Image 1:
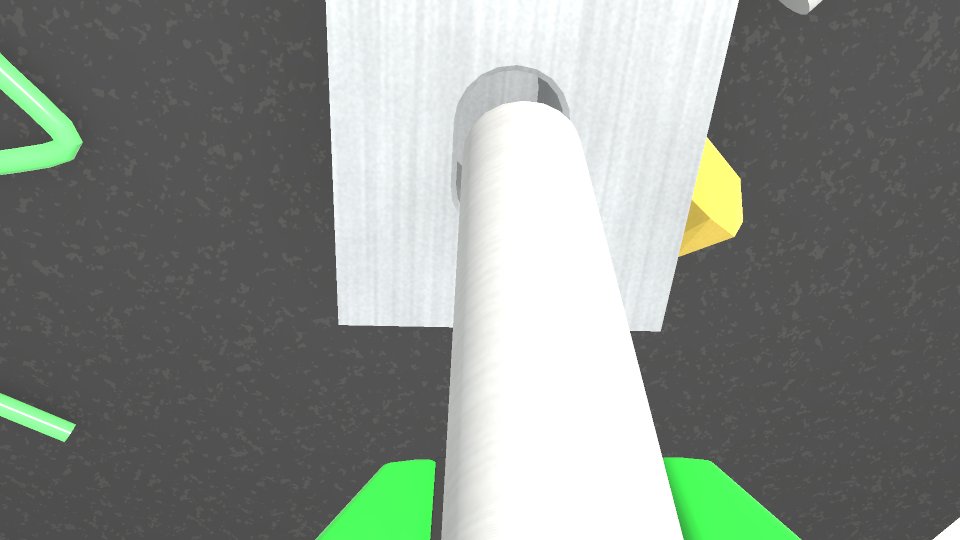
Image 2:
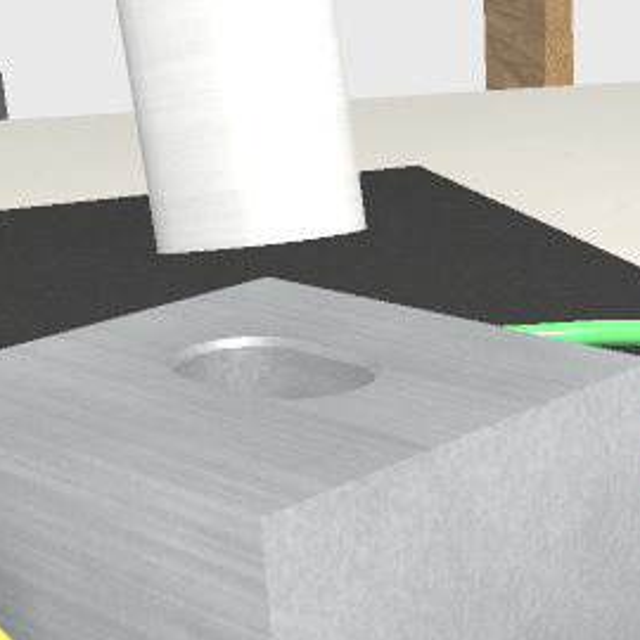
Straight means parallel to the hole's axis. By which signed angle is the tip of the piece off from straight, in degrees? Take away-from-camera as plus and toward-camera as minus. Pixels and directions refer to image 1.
-8°
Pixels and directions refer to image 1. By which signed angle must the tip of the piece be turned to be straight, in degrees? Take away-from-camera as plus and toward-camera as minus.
+8°
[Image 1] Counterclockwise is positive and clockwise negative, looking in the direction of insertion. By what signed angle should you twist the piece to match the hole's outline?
-5°
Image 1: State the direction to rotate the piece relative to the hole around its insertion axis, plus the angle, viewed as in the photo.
clockwise, 5°
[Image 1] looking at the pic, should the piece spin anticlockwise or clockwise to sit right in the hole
clockwise
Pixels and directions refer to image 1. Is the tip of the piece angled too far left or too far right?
Too far right
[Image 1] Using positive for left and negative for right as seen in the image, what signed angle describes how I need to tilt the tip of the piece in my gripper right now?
7°
